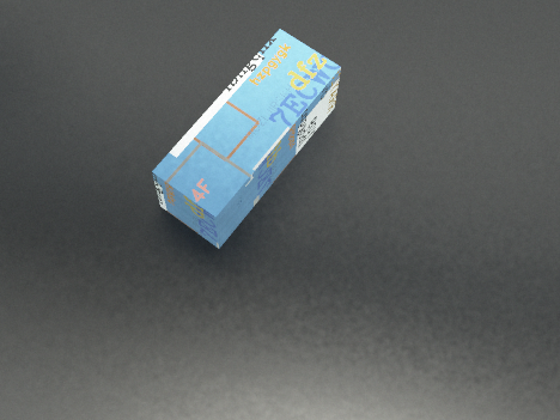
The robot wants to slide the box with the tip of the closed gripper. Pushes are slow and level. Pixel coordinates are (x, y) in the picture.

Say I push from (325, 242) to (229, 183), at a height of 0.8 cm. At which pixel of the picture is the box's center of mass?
(249, 137)

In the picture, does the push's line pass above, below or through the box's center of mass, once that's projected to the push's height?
Below it

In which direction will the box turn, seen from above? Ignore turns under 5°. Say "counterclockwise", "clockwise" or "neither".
clockwise
